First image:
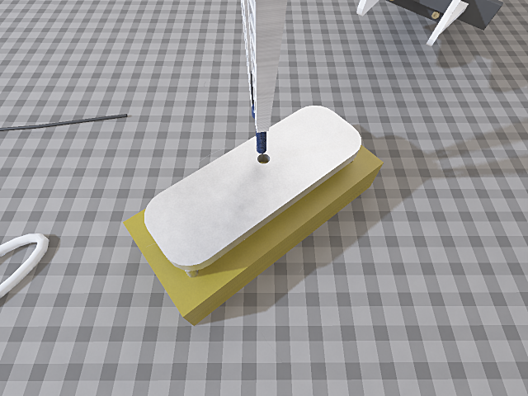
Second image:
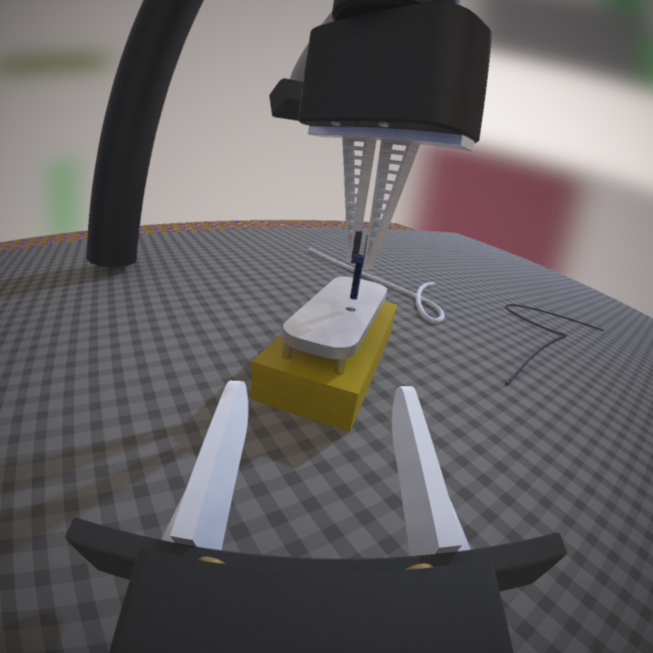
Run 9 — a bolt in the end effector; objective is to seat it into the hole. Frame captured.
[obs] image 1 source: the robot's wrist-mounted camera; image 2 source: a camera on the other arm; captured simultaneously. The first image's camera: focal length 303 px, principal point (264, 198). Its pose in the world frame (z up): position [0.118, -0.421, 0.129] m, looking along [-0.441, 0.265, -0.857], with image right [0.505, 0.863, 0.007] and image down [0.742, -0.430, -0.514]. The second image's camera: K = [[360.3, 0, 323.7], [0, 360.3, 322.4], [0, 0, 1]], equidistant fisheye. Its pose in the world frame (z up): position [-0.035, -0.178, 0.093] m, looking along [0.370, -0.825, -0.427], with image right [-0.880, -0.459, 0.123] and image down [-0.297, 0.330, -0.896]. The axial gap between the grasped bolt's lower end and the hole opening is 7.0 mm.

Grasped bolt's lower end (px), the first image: (261, 150)
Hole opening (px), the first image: (263, 158)
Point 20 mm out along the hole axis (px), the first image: (263, 130)
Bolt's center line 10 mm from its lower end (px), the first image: (261, 136)
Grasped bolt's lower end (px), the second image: (353, 298)
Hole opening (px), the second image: (350, 309)
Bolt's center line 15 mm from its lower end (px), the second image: (357, 275)
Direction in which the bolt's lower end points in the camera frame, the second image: [-0.12, 0.90, 0.42]
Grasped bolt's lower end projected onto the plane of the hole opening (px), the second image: (351, 308)
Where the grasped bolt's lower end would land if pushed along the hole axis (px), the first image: (261, 159)
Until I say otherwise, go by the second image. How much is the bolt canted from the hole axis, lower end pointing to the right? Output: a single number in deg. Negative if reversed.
0
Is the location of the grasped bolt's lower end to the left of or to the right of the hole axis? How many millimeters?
1 mm right
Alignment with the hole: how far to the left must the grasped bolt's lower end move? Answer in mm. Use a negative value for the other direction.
1
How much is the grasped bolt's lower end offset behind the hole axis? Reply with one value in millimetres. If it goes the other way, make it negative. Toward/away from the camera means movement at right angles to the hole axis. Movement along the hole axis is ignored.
1
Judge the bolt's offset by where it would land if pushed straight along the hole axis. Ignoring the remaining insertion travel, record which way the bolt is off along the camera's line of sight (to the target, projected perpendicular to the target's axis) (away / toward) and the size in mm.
Away, 1 mm
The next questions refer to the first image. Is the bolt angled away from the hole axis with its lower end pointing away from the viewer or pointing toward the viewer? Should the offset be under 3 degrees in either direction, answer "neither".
neither
